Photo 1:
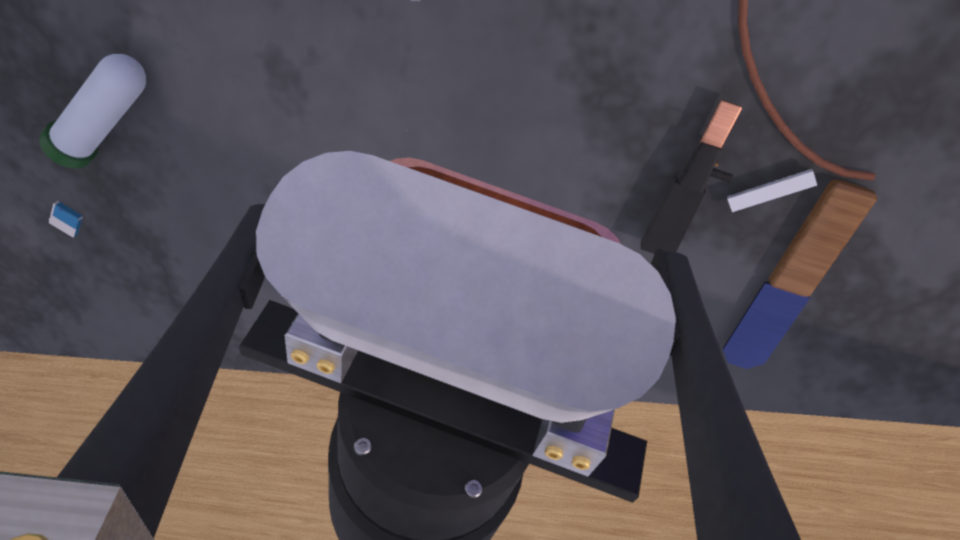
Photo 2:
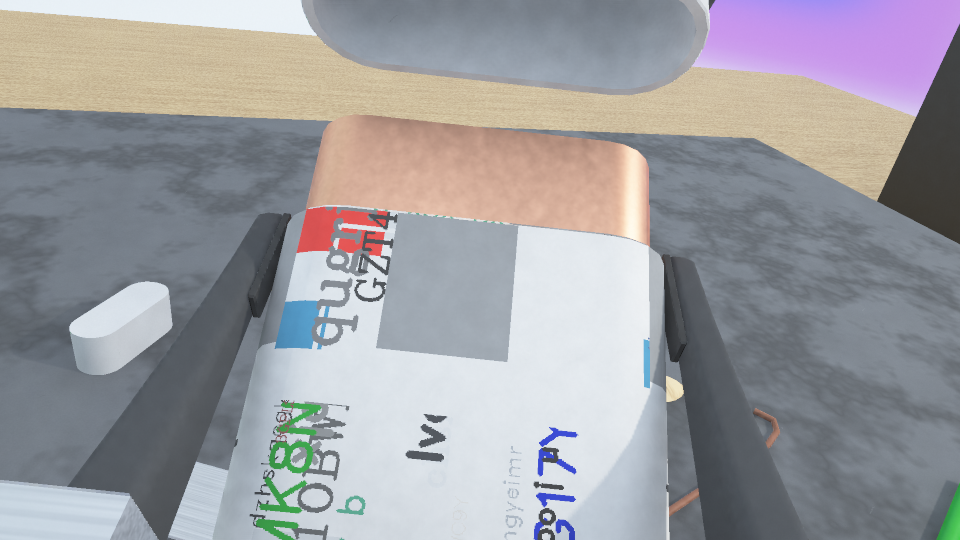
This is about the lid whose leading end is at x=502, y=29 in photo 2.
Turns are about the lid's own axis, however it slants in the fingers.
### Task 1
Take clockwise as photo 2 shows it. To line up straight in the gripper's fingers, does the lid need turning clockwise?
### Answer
yes

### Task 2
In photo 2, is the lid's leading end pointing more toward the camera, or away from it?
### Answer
toward

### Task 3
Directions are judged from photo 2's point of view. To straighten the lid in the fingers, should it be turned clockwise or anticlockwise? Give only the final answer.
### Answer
clockwise

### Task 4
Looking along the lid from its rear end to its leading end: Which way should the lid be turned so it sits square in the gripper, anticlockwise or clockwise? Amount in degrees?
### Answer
14 deg anticlockwise

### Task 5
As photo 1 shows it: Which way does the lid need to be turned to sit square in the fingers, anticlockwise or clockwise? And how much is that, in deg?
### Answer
14 deg anticlockwise
